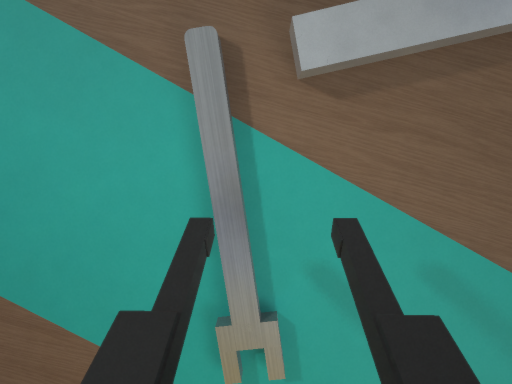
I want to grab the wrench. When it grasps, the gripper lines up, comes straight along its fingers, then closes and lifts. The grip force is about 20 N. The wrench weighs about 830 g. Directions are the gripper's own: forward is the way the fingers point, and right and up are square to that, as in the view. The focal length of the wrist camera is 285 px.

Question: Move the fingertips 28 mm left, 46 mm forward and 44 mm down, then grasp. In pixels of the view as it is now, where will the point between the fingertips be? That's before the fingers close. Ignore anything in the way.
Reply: [236, 237]

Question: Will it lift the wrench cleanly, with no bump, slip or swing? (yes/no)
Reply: yes

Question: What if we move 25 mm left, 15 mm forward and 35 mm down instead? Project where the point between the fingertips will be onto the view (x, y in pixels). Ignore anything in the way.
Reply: [235, 254]

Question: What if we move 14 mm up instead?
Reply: [272, 206]
